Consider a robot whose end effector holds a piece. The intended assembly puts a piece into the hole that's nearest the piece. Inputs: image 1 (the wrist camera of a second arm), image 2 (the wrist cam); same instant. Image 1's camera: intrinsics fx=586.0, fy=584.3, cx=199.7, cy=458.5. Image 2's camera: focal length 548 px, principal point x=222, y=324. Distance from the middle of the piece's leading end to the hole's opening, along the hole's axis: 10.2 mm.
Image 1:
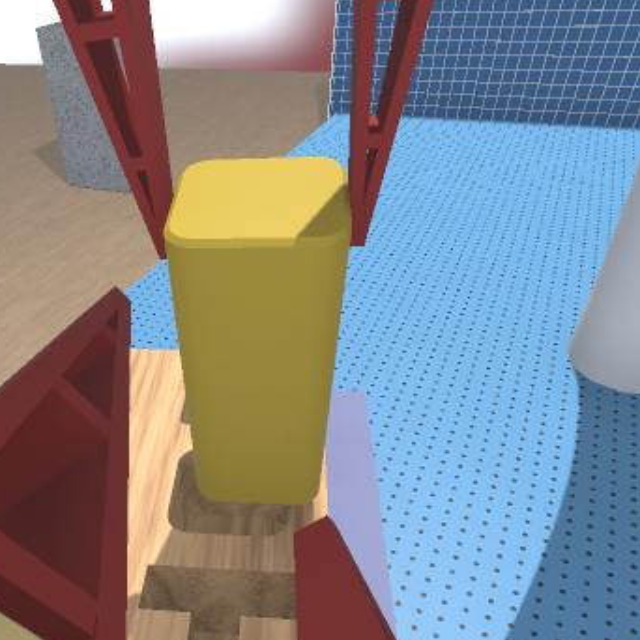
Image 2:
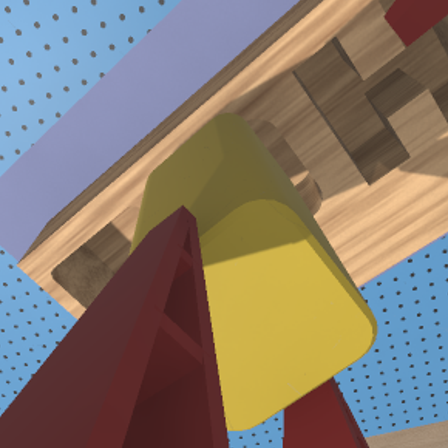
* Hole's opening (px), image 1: x=230, y=488
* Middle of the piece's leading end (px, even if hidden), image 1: x=259, y=458
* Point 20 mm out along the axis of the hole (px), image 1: x=228, y=442
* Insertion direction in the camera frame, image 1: [0.07, 0.72, 0.69]
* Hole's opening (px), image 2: x=250, y=194
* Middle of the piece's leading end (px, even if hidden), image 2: x=221, y=191
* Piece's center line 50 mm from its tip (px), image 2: x=234, y=257
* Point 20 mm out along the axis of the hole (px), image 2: x=251, y=219
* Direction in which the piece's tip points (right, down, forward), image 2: [-0.06, -0.50, 0.87]
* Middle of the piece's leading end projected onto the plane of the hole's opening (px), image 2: x=222, y=180
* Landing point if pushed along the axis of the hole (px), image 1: x=259, y=481
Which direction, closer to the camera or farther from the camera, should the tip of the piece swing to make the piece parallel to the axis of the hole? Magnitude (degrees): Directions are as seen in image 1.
Closer, 6 degrees
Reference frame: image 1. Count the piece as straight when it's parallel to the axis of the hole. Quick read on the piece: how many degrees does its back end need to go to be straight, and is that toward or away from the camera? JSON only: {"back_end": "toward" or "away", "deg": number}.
{"back_end": "away", "deg": 6}
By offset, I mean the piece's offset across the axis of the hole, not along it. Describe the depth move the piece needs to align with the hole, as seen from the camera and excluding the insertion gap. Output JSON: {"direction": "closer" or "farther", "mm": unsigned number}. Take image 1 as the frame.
{"direction": "closer", "mm": 3.1}
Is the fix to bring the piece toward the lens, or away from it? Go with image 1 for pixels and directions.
Toward the lens, 3.1 mm.
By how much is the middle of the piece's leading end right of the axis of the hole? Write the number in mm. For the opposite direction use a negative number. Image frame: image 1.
9.3
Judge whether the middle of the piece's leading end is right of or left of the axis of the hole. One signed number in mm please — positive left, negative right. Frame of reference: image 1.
-9.3
